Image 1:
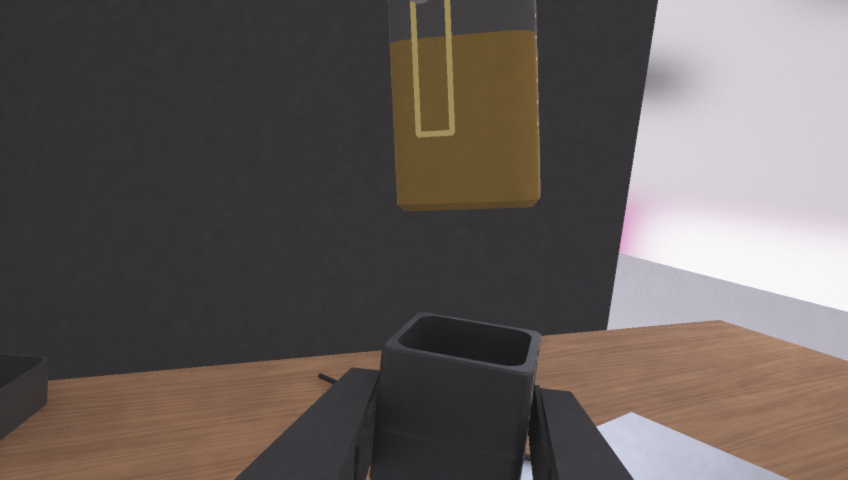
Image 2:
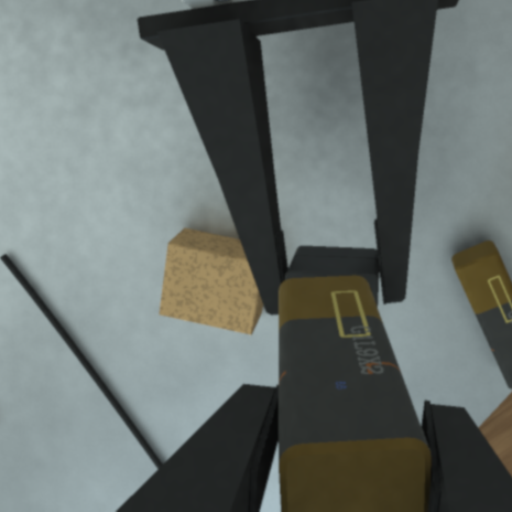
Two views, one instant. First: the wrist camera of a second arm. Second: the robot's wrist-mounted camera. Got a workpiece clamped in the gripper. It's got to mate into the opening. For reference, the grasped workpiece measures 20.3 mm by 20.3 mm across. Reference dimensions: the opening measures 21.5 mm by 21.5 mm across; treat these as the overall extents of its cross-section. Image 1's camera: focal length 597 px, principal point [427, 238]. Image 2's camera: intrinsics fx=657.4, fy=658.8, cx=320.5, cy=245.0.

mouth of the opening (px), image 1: [467, 338]
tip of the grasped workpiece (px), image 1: [473, 205]
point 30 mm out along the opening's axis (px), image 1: [488, 168]
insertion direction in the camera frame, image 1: [-0.11, 0.98, 0.14]
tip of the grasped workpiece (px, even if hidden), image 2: [324, 317]
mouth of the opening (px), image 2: [330, 316]
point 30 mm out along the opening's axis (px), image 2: [320, 369]
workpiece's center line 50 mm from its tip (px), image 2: [345, 446]
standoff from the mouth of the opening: 24.2 mm
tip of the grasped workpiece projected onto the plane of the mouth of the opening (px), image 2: [332, 281]
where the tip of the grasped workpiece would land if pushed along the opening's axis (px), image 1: [455, 355]
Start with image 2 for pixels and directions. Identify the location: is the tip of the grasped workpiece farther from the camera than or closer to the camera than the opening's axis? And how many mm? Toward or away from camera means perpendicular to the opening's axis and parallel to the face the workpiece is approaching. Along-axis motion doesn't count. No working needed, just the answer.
closer, 10.0 mm
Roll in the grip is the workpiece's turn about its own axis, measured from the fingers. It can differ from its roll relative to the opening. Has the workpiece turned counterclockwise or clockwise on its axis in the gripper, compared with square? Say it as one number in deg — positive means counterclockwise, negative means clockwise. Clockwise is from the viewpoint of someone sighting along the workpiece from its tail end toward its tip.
5
